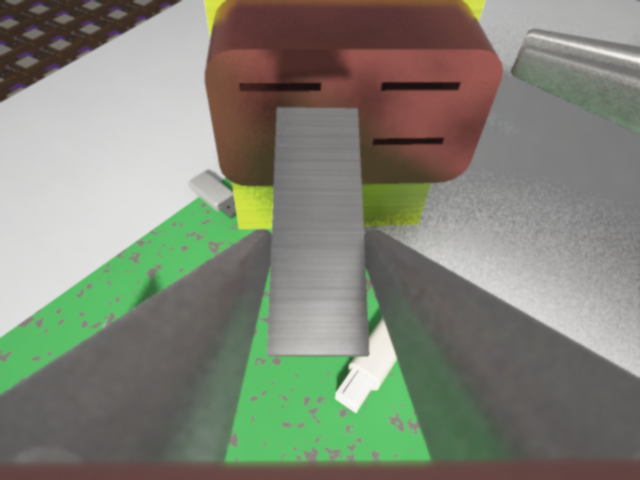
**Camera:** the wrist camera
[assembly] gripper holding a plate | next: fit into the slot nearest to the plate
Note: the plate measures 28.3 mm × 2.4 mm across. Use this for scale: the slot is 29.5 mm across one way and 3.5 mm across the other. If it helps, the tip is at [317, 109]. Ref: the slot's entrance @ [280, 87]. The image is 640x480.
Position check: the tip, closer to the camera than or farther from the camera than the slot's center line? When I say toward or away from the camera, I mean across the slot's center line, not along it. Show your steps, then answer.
Tip at [317, 109], slot at [280, 87]
Gap along the axis ≈ 10.9 mm
Pushed straight in, it lands at [315, 91]
Its miss has a component of 6.5 px farther from the camera
Scale that way ≈ 2.41 px/mm
Offset = 6.5 / 2.41 = 2.7 mm
Answer: Farther
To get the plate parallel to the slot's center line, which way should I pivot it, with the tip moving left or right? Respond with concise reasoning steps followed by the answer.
Tip at [317, 109]
50 mm back along its center line: [317, 238]
If it were straight, that would be at [327, 214]
The difference has a component of 9.9 px left
At about 3.37 px/mm, that's 9.9 / 3.37 = 2.9 mm
Its rear end leans asin(2.9 / 50) = 3° that way, so its tip points right
Answer: Left
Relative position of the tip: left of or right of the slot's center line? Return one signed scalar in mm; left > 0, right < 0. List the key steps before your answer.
Tip at [317, 109], slot at [280, 87]
Gap along the axis ≈ 10.9 mm
Pushed straight in, it lands at [315, 91]
Its miss has a component of 34.7 px right
Scale that way ≈ 2.75 px/mm
Offset = 34.7 / 2.75 = 12.6 mm
Answer: -12.6
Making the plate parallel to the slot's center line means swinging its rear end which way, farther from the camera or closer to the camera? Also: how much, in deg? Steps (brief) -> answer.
If it were straight, the plate would be seen about 36° from end-on
It's seen about 50° from end-on
Its rear end leans 50 - 36 = 14° farther from the camera, so its tip points closer to the camera
Answer: 14° closer
